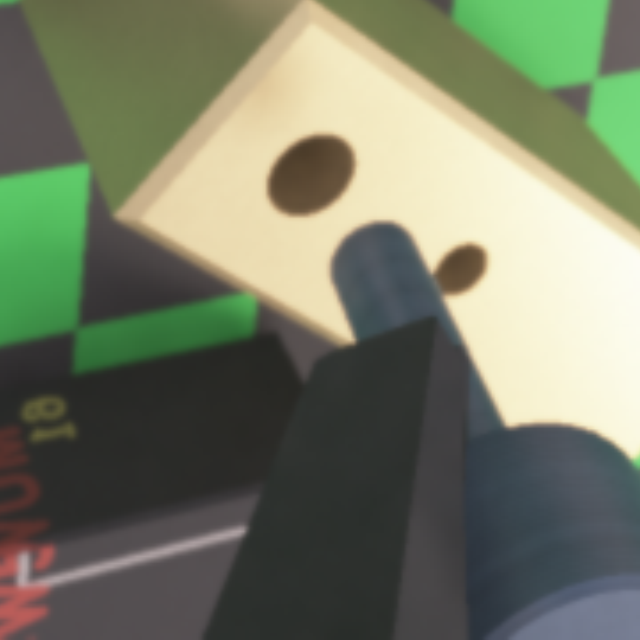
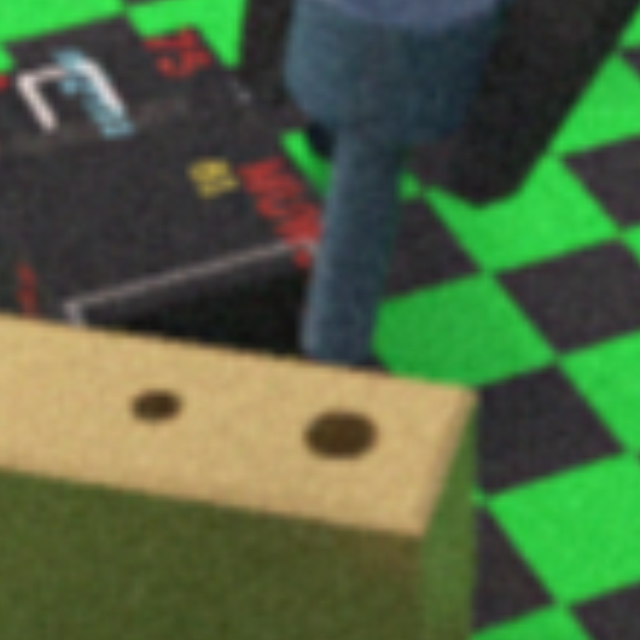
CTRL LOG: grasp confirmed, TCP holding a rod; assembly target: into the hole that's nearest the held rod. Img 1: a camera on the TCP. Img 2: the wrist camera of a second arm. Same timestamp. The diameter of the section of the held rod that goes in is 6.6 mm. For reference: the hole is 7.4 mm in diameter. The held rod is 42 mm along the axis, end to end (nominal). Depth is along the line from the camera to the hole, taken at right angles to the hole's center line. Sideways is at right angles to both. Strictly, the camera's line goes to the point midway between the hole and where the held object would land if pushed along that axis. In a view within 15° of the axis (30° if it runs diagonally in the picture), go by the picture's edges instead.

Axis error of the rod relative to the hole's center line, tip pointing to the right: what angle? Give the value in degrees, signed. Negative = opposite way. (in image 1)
5
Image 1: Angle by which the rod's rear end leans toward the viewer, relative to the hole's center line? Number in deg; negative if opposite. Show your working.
Tip at [374, 261]
30 mm back along its center line: [509, 563]
If it were straight, that would be at [568, 578]
The difference has a component of 44.5 px toward the viewer
At about 11.44 px/mm, that's 44.5 / 11.44 = 3.9 mm
Its rear end leans asin(3.9 / 30) = 7° that way, so its tip points away from the viewer
So: 7
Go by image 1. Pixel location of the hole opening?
[311, 175]
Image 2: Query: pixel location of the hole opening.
[341, 435]
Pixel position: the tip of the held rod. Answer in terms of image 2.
[337, 344]
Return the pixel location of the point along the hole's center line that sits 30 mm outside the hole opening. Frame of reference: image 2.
[338, 180]
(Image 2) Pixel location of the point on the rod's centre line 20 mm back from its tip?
[368, 172]
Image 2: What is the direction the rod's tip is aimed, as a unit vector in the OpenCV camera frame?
[-0.19, 0.84, 0.51]
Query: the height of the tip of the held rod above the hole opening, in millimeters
11.5
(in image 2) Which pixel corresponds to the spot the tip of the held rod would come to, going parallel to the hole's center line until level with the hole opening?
[338, 438]
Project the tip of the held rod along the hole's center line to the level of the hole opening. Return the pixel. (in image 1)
[317, 170]
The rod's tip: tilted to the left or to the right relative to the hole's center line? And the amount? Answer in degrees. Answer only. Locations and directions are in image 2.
9° left
